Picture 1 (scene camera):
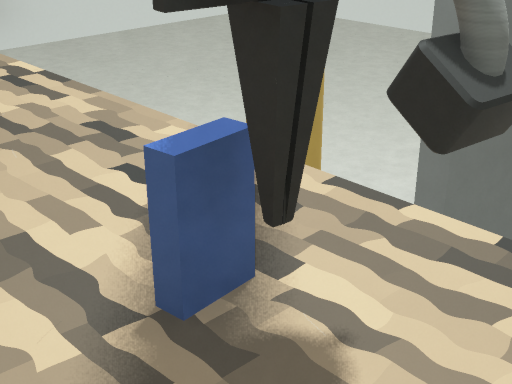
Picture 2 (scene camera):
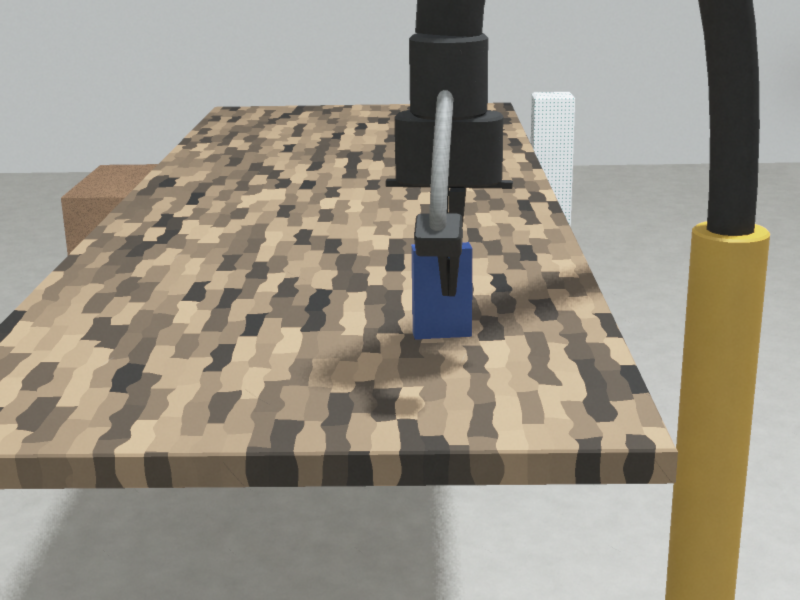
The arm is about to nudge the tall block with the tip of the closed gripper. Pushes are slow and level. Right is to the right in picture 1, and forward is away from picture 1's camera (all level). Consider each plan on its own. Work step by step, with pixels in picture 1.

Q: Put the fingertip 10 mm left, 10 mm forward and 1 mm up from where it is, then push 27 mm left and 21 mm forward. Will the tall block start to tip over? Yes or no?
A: Center of mass: [204, 216]
Path: [257, 210] to [202, 192]
The push is 58 mm up, and the edge of the base is 11 mm past the center of mass.
Tipping takes table friction over about 0.2, and most tables have more.
Answer: Yes

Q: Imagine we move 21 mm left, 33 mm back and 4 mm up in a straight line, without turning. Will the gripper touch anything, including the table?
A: Path of the gripper's tip: [278, 222] to [230, 250]
Height above the table: 56 mm to 60 mm
Nothing is in the way.
Answer: No.
